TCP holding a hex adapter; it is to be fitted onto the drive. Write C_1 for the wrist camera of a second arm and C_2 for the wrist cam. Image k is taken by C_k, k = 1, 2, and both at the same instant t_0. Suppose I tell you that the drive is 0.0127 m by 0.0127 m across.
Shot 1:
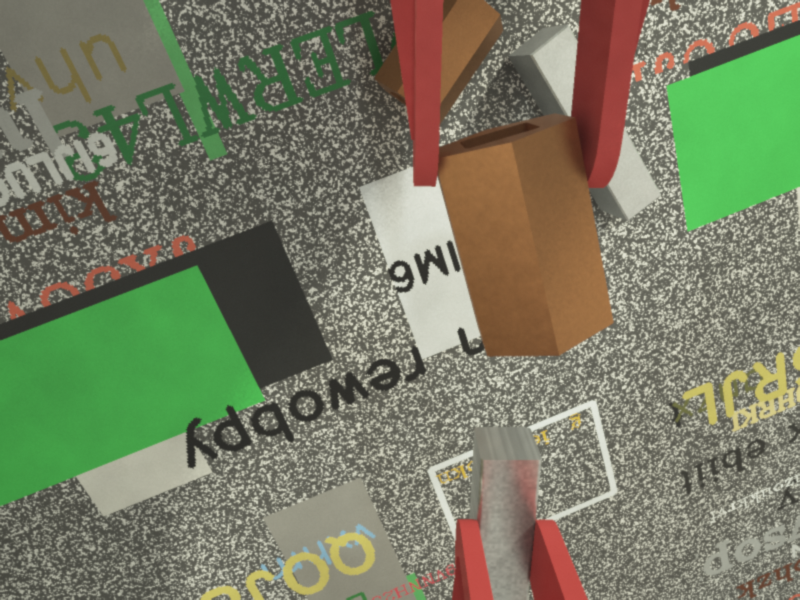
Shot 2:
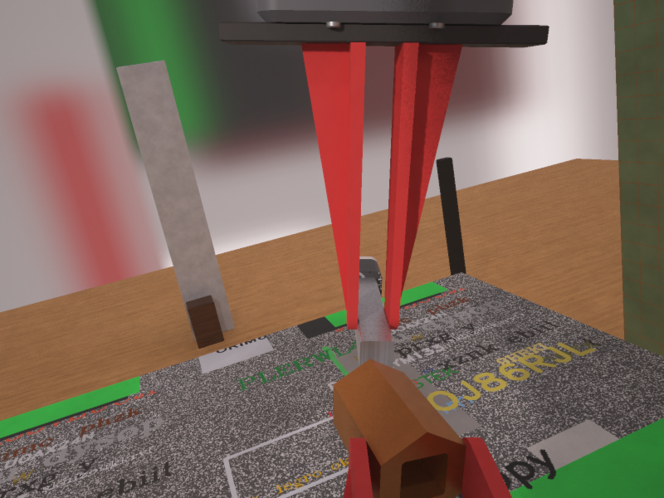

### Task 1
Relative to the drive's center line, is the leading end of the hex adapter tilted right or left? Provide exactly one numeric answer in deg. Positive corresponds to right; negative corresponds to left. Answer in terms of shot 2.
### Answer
-16
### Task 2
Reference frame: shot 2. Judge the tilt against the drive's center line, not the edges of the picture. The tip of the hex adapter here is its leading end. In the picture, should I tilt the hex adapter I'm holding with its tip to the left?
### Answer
No
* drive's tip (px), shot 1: (506, 442)
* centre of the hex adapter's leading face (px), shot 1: (541, 326)
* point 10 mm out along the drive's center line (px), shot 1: (509, 401)
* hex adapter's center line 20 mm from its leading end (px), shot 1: (520, 233)
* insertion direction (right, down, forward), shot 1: [-0.01, 0.94, 0.33]
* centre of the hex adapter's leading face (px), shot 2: (368, 397)
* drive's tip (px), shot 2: (376, 356)
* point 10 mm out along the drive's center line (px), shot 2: (379, 370)
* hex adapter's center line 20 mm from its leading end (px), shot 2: (393, 434)
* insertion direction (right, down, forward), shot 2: [-0.02, -0.29, 0.96]
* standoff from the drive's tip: 27 mm
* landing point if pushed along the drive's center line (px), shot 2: (362, 356)
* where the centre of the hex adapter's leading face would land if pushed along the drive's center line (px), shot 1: (531, 442)
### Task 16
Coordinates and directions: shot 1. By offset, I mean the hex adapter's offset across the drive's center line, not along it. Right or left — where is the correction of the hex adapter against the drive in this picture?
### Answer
Left
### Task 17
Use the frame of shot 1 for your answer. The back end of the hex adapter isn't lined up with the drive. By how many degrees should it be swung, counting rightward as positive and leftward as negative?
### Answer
+16°
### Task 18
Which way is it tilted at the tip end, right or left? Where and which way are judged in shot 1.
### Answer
right
